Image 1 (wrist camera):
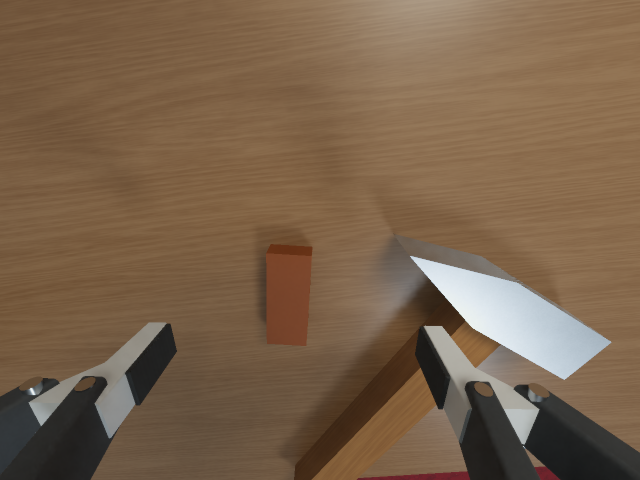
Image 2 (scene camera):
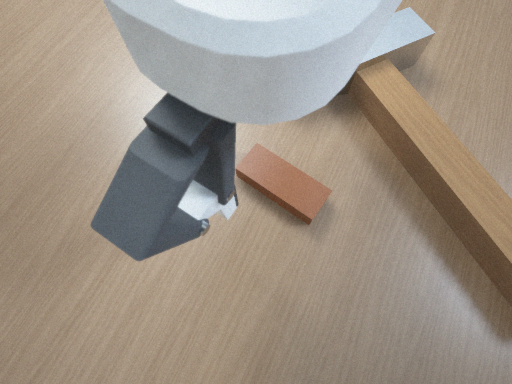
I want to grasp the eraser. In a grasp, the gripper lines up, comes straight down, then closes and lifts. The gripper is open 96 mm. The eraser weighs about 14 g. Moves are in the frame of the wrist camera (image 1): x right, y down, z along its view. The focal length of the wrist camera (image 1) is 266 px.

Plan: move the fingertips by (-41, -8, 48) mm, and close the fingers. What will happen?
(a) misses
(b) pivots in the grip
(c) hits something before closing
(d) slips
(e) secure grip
e
